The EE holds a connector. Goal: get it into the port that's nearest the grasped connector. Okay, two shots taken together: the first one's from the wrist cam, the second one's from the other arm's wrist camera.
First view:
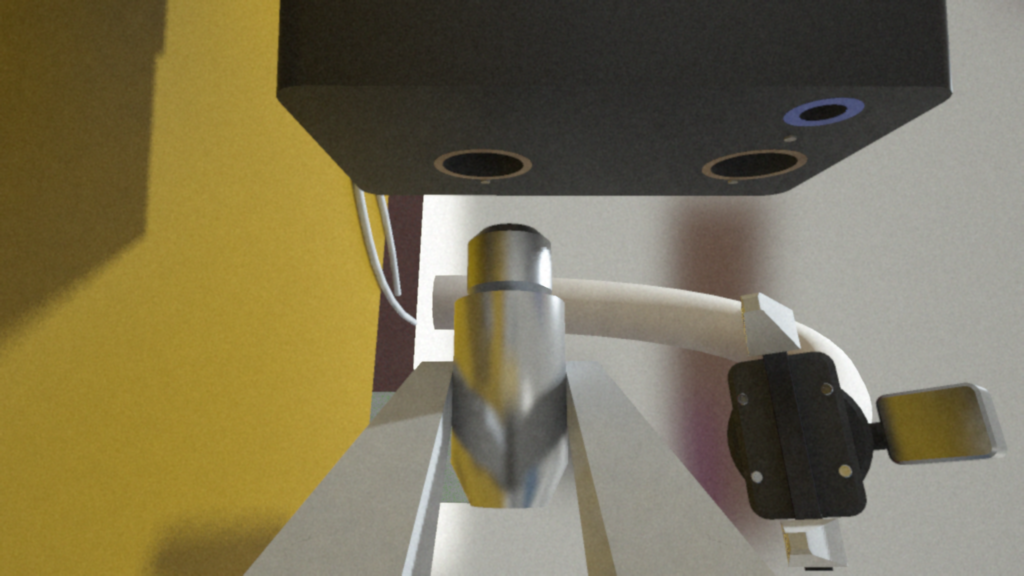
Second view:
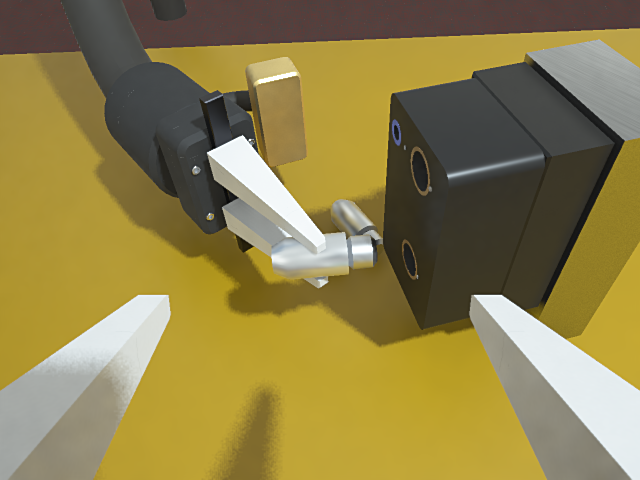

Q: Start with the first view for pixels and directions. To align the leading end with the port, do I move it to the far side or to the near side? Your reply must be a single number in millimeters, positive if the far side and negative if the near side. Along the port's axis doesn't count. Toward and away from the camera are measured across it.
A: 6
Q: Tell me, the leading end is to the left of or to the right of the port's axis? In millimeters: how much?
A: 5 mm right
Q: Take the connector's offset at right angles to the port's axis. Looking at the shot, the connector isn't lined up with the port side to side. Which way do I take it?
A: Left
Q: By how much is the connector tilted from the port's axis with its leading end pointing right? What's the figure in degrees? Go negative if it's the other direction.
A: 0.1
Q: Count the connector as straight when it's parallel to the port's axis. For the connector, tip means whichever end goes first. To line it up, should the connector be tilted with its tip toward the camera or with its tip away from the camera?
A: Tilt it 9.7° with its tip toward the camera.
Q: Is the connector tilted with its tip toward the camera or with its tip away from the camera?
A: It's tilted 9.7° with its tip away from the camera.
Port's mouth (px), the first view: [483, 165]
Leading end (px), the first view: [509, 234]
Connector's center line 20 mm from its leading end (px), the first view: [509, 336]
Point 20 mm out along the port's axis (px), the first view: [482, 262]
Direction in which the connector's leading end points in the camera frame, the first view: [0.00, -0.97, 0.26]
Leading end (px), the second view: [375, 250]
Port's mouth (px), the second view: [409, 259]
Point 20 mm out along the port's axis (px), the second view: [369, 268]
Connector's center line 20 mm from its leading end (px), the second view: [333, 254]
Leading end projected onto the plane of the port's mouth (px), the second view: [406, 243]
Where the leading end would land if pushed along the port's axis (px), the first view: [509, 156]
